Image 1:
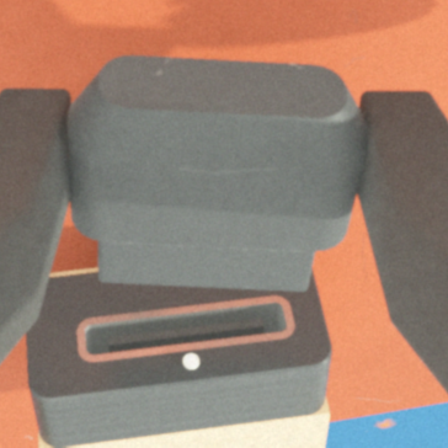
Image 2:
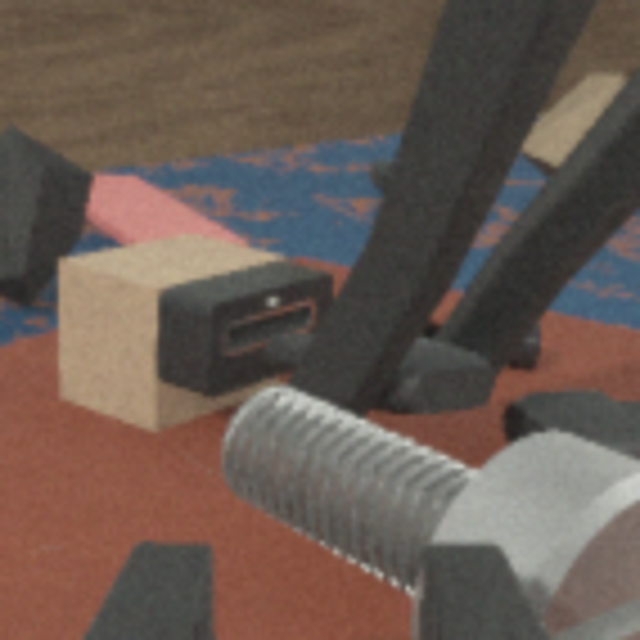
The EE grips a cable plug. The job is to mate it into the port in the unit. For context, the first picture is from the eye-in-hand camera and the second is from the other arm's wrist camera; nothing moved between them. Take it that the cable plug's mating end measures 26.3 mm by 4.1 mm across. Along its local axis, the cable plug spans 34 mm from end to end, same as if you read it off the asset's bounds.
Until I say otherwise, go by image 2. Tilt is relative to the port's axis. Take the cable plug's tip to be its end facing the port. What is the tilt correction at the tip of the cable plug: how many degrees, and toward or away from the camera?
3° toward the camera
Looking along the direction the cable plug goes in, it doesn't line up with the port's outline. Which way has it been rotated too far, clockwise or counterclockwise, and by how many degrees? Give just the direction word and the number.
clockwise 9
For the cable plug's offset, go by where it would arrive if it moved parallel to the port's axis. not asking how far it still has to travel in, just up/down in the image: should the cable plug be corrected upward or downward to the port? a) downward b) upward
b
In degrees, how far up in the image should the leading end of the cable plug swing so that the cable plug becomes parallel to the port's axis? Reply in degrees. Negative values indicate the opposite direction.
-1
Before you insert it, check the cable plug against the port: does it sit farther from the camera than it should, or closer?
Closer
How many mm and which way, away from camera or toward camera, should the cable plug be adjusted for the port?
2 mm away from the camera.
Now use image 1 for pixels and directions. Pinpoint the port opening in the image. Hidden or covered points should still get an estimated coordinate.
(185, 328)
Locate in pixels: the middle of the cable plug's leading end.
(203, 274)
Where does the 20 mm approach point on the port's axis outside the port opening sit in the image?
(183, 238)
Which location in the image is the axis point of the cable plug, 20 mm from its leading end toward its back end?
(214, 171)
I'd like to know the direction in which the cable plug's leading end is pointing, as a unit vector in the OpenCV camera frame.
[-0.05, 0.68, 0.73]
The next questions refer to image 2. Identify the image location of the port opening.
(270, 327)
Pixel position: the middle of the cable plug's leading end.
(311, 343)
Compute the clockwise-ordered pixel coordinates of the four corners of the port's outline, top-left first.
(226, 328), (311, 304), (310, 326), (225, 352)
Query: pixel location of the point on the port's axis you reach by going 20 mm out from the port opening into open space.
(352, 351)
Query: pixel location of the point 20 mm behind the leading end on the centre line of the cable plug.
(394, 370)
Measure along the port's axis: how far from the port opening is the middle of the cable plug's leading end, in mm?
12 mm
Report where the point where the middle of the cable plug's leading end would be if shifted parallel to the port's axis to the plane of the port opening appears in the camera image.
(262, 329)
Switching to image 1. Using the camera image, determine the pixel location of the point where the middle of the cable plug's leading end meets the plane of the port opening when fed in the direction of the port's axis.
(203, 326)
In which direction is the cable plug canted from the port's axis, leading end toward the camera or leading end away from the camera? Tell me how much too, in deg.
0°
